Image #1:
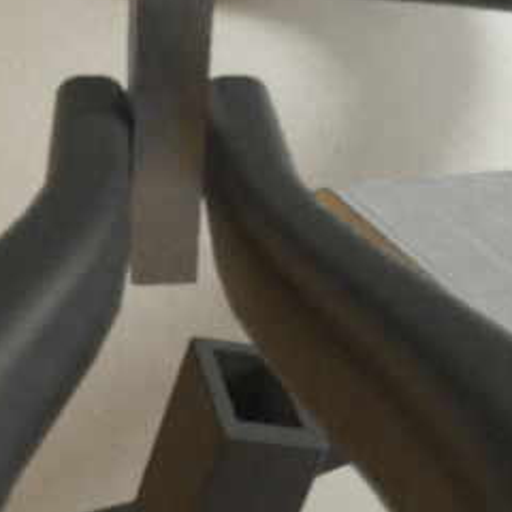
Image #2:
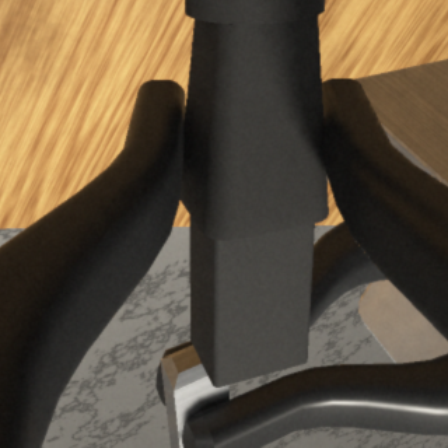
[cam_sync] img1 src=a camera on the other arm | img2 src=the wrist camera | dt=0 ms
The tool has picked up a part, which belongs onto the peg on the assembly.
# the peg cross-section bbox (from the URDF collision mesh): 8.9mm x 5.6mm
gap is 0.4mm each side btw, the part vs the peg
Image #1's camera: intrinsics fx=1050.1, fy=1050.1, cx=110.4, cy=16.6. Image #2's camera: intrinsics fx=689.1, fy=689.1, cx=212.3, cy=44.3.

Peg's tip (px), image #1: (158, 260)
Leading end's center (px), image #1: (256, 387)
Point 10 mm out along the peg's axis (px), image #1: (155, 343)
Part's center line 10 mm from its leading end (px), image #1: (223, 474)
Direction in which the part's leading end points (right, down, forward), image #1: [0.26, -0.92, -0.31]
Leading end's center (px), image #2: (247, 351)
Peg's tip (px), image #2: (193, 357)
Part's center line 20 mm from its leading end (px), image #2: (250, 219)
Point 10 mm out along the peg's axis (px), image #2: (191, 316)
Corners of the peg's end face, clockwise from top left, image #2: (171, 357), (208, 341), (216, 357), (178, 373)
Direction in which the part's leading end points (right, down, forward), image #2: [-0.01, 0.96, 0.29]
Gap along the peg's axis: 11 mm
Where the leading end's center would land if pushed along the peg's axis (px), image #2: (247, 395)
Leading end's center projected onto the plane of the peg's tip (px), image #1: (265, 294)
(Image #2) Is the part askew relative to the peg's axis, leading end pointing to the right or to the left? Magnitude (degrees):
Left, 2 degrees
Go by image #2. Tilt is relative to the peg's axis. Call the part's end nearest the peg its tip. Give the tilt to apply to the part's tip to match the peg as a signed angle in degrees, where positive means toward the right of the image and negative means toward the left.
+2°
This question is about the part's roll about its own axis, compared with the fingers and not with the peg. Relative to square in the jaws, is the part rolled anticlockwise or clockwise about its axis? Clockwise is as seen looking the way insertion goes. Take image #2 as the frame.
Anticlockwise
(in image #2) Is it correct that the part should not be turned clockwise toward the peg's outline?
Yes
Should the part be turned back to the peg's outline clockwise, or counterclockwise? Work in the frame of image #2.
counterclockwise
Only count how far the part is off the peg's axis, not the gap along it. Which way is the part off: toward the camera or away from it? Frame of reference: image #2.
Toward the camera, 6 mm.
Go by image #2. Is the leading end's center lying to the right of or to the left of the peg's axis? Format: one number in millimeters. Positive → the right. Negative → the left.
8
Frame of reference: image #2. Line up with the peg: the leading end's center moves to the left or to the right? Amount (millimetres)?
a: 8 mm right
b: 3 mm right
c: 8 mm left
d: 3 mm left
c
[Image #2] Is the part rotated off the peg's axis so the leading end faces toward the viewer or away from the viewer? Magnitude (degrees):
Toward, 17 degrees
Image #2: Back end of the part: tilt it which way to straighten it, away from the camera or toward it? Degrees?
Toward the camera, 17°
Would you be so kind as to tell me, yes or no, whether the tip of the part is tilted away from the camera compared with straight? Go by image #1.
Yes
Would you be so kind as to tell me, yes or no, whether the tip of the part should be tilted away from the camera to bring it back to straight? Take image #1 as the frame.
No
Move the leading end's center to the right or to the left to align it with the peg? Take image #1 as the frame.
Left
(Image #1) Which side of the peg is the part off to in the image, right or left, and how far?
Right, 9 mm
